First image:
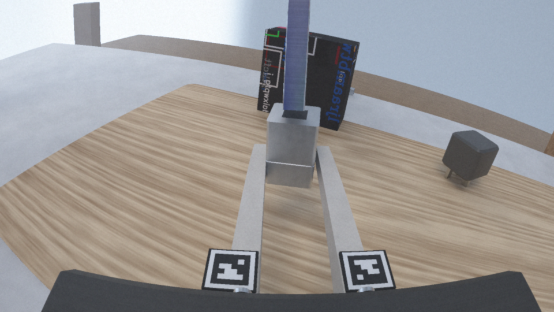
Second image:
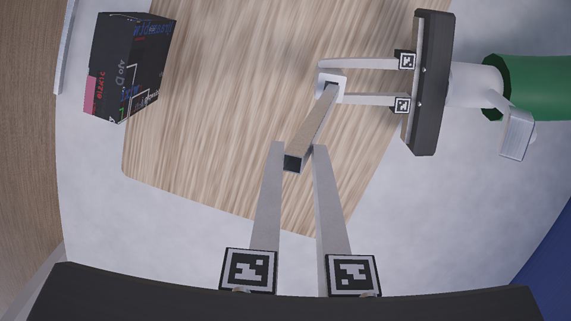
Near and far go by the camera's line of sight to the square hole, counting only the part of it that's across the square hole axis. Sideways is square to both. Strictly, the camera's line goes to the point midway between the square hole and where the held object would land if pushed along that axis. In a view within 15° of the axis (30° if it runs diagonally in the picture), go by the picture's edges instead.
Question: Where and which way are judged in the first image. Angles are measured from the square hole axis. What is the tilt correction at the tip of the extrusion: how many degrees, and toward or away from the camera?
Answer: 15° away from the camera
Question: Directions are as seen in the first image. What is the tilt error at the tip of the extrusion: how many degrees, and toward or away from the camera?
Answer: 15° toward the camera
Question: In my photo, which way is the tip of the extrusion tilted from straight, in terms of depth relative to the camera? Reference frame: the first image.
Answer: Toward the camera
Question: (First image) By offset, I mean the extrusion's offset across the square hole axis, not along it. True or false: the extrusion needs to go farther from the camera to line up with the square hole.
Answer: True
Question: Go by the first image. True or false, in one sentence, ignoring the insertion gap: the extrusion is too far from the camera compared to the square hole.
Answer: False, it is not too far from the camera.
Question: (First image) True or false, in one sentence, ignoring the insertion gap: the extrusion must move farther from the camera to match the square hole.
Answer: True, it must move farther from the camera.
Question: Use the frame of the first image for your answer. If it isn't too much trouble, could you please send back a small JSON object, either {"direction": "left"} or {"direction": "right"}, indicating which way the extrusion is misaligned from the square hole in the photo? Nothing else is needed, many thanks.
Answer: {"direction": "left"}
